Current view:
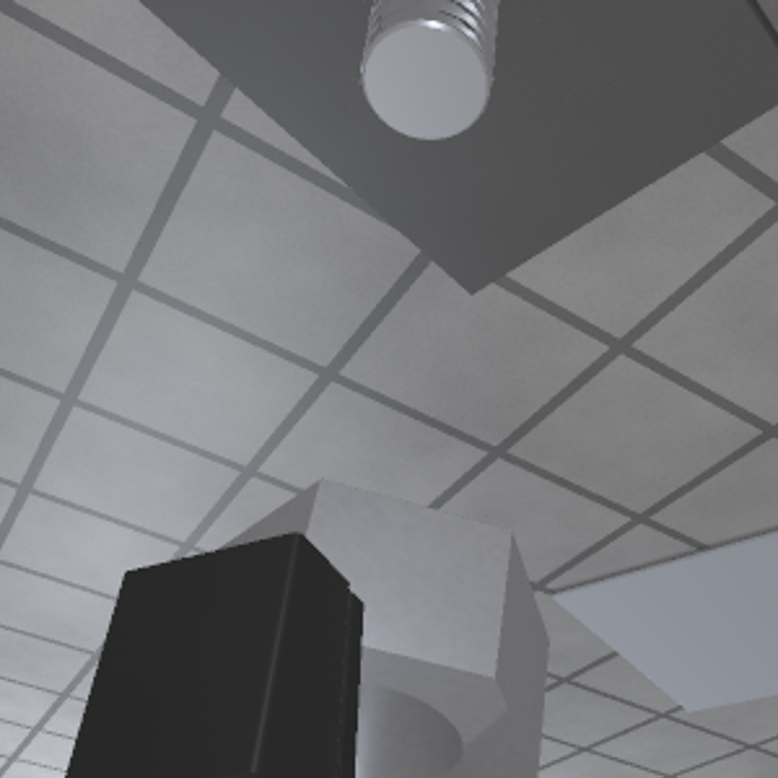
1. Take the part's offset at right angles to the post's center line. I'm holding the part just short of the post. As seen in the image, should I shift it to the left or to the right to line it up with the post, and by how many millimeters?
To the left, 2 mm
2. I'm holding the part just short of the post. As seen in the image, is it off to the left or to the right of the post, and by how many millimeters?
To the right, 2 mm
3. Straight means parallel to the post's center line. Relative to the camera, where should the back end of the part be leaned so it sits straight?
Away from the camera
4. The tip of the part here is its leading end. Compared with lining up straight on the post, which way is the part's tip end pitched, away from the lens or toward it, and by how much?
Away from the lens, 6°
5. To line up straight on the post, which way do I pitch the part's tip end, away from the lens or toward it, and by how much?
Toward the lens, 6°
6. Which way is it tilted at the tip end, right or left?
right
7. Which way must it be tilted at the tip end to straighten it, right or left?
left
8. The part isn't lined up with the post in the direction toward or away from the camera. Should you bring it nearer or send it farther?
Farther
